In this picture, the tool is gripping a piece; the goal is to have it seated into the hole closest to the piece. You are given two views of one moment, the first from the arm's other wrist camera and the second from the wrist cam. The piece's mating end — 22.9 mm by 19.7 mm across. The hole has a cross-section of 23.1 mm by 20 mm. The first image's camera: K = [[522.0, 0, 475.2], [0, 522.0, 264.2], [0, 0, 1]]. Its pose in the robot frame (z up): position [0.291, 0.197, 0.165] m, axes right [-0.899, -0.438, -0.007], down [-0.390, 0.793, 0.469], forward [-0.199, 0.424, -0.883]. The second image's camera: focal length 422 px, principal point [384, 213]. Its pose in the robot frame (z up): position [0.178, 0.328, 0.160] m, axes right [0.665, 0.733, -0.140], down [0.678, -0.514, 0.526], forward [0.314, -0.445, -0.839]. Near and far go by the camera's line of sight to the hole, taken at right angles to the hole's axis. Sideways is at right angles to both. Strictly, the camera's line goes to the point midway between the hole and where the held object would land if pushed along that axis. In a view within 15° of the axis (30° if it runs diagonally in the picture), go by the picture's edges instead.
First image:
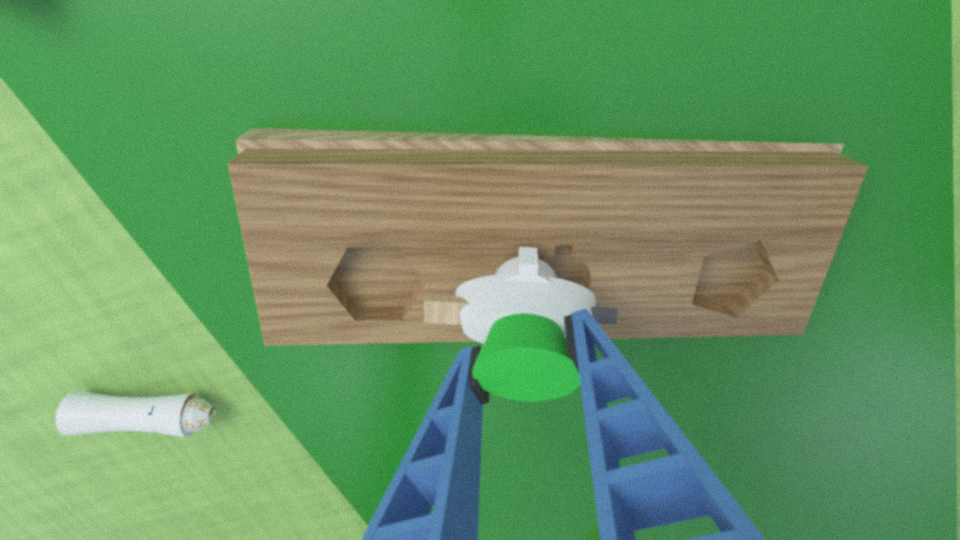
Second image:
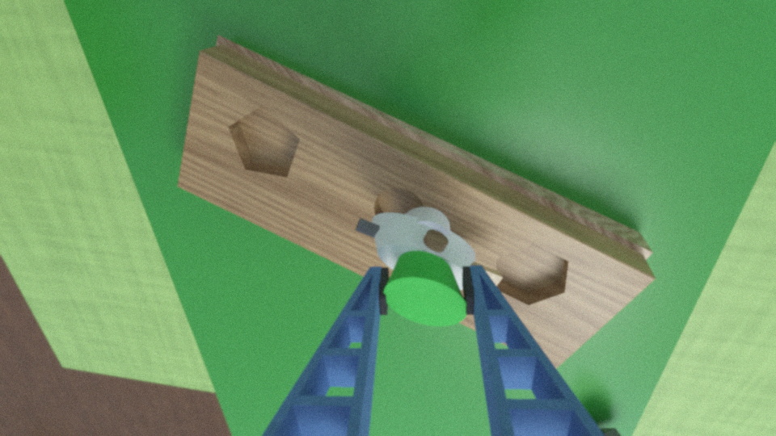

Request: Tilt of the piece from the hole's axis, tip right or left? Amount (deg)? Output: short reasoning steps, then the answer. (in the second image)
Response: Tip at [424, 228]
30 mm back along its center line: [425, 278]
If it were straight, that would be at [412, 276]
The difference has a component of 13.1 px right
At about 3.11 px/mm, that's 13.1 / 3.11 = 4.2 mm
Its tail end leans asin(4.2 / 30) = 8° that way, so its tip points left
Answer: left, 8 degrees
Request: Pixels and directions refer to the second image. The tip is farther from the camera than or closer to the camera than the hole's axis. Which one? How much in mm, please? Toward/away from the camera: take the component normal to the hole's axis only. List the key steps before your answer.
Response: The second image: tip at [424, 228], hole at [399, 211]
The first image: tip at [524, 282], hole at [559, 282]
Let g be the gap along the axis, d the offset away from the second image's camera, and s the offset to the right in the second image
s ≈ 11.0 mm
In the second image it looks 2.8 mm out along the axis: 0.52 g + 0.85 d - 0.06 s = 2.8
In the first image it looks -4.1 mm out along the axis: 0.54 g - 0.82 d - 0.21 s = -4.1
Solving: g = 1.5 mm, d = 3.2 mm
Answer: farther, 3.2 mm
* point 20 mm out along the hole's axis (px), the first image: [574, 318]
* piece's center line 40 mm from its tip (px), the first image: [527, 371]
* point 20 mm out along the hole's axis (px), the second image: [388, 239]
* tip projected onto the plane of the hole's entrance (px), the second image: [424, 226]
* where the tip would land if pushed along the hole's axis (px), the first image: [524, 280]
